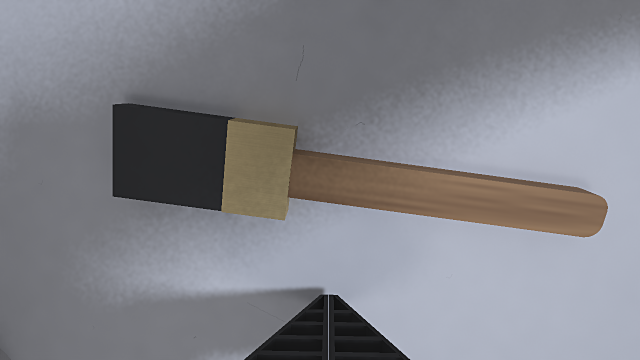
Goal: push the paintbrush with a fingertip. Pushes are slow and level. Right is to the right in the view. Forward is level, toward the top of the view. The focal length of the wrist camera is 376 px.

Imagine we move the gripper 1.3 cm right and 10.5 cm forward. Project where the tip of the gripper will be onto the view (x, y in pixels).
(365, 60)

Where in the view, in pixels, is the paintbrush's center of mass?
(317, 176)

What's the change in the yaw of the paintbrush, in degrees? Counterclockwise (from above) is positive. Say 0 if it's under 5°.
37

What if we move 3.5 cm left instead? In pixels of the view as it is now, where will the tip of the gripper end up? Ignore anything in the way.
(249, 306)

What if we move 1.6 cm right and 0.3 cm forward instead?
(364, 301)
